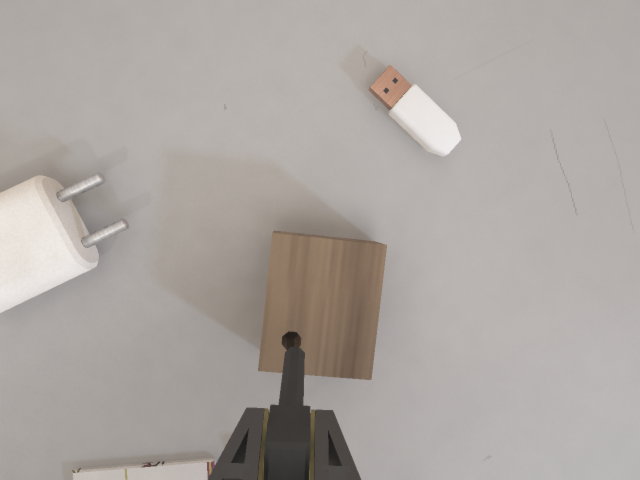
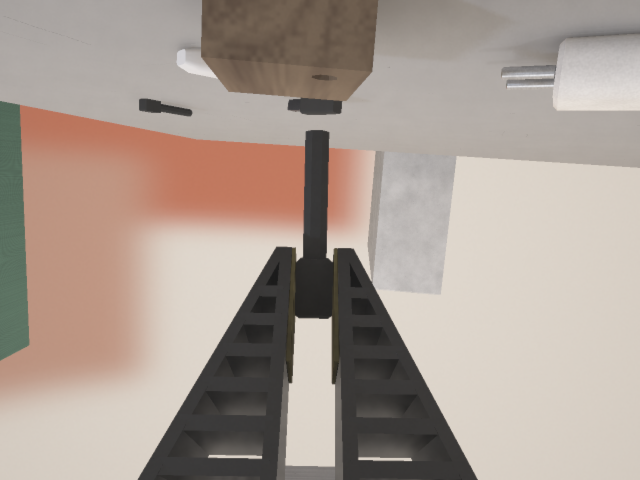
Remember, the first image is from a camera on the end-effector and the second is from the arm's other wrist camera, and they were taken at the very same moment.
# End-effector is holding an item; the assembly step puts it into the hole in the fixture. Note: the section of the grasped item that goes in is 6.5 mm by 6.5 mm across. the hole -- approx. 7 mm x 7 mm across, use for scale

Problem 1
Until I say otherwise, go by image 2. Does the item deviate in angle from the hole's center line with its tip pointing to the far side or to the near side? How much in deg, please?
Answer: Far side, 9°

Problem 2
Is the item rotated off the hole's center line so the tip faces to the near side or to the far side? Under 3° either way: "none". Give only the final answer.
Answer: Far side

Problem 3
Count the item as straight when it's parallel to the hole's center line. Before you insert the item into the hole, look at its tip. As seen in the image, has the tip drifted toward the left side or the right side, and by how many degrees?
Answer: The left side, 2 degrees

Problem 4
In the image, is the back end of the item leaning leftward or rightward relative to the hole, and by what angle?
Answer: Rightward, 2°

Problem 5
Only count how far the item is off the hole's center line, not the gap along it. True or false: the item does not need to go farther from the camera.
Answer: False

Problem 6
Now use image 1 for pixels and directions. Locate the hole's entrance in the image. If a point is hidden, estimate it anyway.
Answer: [291, 341]

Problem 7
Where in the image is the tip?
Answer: [294, 356]

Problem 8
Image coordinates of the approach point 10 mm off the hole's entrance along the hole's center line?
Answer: [291, 349]

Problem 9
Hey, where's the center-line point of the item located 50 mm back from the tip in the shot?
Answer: [286, 463]

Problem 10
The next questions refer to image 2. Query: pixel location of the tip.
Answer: [317, 132]

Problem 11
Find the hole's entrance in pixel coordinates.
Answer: [324, 77]

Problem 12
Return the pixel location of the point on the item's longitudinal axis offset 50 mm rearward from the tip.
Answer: [313, 313]

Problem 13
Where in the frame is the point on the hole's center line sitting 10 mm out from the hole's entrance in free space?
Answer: [322, 115]

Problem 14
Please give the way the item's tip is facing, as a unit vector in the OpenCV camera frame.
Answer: [0.02, -1.00, -0.01]

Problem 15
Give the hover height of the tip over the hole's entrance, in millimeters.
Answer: 15 mm

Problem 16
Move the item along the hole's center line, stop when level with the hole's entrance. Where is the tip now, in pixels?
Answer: [321, 76]

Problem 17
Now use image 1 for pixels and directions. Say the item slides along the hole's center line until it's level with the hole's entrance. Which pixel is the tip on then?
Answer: [294, 343]
